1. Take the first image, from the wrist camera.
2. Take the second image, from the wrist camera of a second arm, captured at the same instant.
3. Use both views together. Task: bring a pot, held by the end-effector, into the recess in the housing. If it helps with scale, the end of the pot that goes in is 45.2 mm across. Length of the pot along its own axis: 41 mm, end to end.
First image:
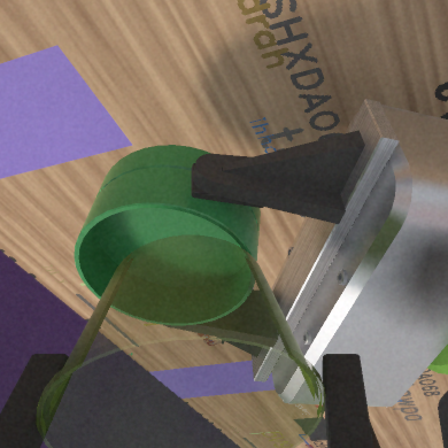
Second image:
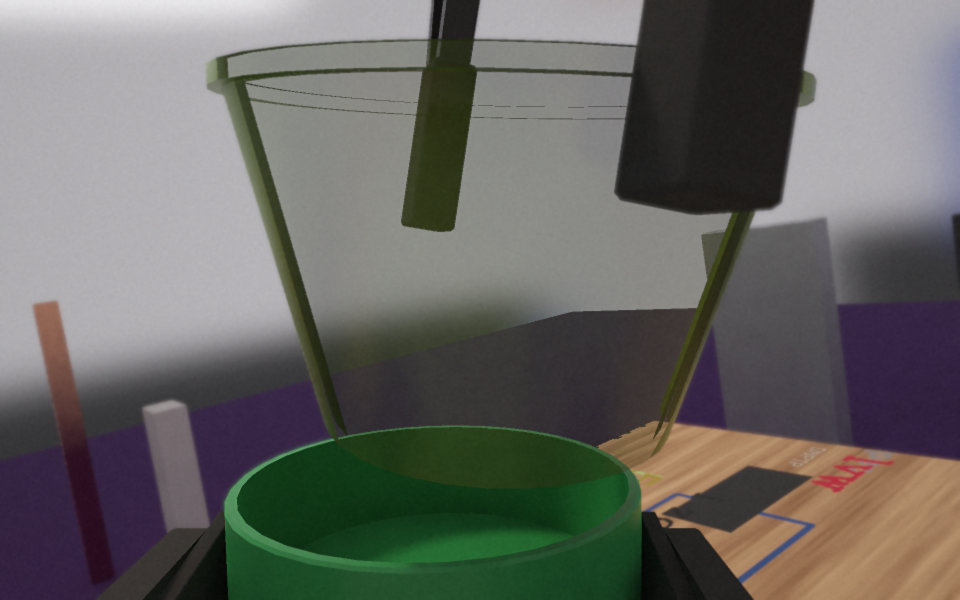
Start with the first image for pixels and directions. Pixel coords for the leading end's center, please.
[189, 288]
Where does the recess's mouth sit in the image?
[165, 271]
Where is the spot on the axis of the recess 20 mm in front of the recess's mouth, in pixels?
[153, 322]
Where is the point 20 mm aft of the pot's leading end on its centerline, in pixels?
[188, 345]
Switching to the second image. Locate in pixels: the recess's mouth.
[436, 476]
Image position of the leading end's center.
[496, 408]
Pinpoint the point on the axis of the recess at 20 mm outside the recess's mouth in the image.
[433, 341]
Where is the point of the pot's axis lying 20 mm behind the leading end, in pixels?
[500, 260]
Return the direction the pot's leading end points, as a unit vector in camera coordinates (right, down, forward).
[-0.02, 0.98, 0.21]
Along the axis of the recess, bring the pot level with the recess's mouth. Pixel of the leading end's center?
[497, 494]
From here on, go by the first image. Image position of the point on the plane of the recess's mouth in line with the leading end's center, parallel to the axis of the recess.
[195, 259]
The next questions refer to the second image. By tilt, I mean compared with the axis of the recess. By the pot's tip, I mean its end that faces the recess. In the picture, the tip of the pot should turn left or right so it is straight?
right
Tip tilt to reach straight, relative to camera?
8° toward the camera.
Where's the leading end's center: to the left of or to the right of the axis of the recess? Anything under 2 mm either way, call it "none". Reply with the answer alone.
right
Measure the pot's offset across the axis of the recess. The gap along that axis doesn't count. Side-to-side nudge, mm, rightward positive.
-9 mm
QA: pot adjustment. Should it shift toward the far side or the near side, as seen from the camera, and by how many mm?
Far side, 8 mm
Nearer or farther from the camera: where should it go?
farther
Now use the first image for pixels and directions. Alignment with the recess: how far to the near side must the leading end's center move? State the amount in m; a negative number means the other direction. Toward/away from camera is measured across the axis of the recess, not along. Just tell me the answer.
-0.008
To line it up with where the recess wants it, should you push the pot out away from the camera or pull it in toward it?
Push out
